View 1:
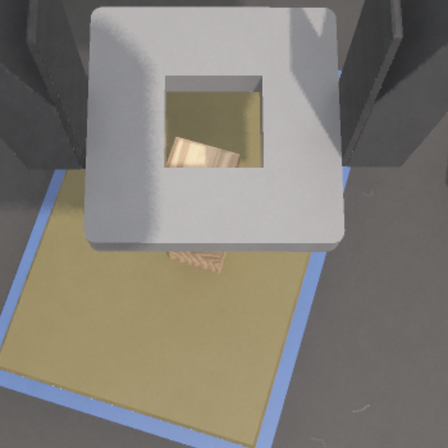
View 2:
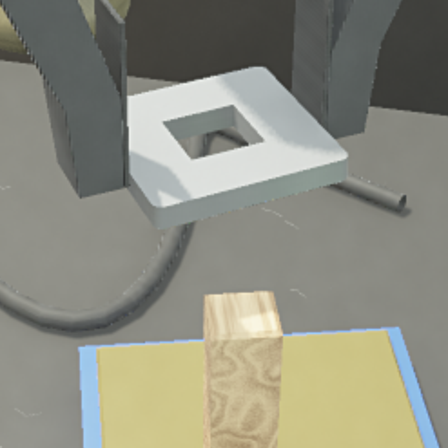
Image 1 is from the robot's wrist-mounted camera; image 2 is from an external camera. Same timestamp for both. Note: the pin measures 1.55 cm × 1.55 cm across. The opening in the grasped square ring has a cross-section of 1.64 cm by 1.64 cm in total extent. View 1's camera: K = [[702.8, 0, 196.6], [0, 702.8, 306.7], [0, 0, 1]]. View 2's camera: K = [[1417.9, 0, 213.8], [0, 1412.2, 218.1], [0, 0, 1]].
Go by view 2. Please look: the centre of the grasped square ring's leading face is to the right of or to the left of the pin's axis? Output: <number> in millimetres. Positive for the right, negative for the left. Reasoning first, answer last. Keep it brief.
Leading end at (213, 153), pin at (243, 312)
Gap along the axis ≈ 37.3 mm
Pushed straight on, it lands at (211, 293)
Its miss has a component of 31.9 px to the left
Scale that way ≈ 4.51 px/mm
Offset = 31.9 / 4.51 = 7.1 mm
=> -7.1

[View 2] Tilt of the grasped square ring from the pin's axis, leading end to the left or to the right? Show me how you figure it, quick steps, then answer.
Leading end at (213, 153)
10 mm back along its center line: (212, 112)
If it were straight, that would be at (214, 112)
The difference has a component of 1.8 px to the left
At about 4.9 px/mm, that's 1.8 / 4.9 = 0.4 mm
Its top leans asin(0.4 / 10) = 2° that way, so its leading end points to the right
=> Right

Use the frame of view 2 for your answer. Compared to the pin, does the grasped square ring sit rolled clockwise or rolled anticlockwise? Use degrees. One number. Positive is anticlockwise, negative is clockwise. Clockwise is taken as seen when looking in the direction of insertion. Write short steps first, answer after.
Across its leading end, its midline runs from (118, 178) to (304, 130)
Matched to the pin, that would run from (112, 161) to (313, 145)
So it's rolled about 17° anticlockwise
=> 17

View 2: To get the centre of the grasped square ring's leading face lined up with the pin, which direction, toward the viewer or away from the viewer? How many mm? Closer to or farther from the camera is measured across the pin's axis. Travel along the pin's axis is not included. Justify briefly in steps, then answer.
View 2: leading end at (213, 153), pin at (243, 312)
View 1: leading end at (213, 135), pin at (197, 173)
Let g be the gap along the axis, d the offset away from view 2's camera, and s the offset to the right in view 2
s ≈ -7.1 mm
In view 2 it looks 32.8 mm out along the axis: 0.77 g + 0.63 d + 0.01 s = 32.8
In view 1 it looks 6.3 mm out along the axis: 0.39 g - 0.81 d + 0.44 s = 6.3
Solving: g = 37.5 mm, d = 6.4 mm
=> Toward, 6.4 mm
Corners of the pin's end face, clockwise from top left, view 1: (178, 139), (234, 155), (217, 208), (160, 192)
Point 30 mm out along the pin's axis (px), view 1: (192, 109)
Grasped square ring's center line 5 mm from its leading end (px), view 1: (213, 122)
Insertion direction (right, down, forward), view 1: [0.03, 0.21, 0.98]
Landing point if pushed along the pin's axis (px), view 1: (214, 209)
